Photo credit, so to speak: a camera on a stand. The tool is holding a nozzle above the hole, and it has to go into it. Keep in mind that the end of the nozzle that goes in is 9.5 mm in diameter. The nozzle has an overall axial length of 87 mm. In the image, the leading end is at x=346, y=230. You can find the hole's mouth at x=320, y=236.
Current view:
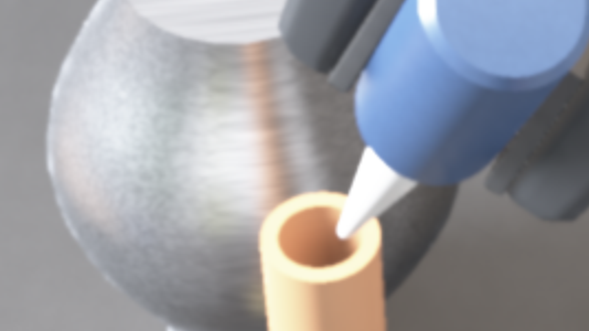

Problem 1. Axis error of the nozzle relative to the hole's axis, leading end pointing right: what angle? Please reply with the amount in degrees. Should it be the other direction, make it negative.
-10
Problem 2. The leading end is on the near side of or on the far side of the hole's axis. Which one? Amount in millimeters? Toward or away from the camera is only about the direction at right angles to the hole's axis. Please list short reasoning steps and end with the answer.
Leading end at x=346, y=230, hole at x=320, y=236
Gap along the axis ≈ 3.1 mm
Pushed straight in, it lands at x=347, y=248
Its miss has a component of 13.8 px to the near side
Scale that way ≈ 6.23 px/mm
Offset = 13.8 / 6.23 = 2.2 mm
Final answer: Near side, 2.2 mm
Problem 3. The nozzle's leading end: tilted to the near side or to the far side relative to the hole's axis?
Far side
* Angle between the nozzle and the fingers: 40°
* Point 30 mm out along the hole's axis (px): x=305, y=55
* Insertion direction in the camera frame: [0.08, 0.73, 0.68]
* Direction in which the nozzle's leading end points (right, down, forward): [-0.13, 0.30, 0.95]
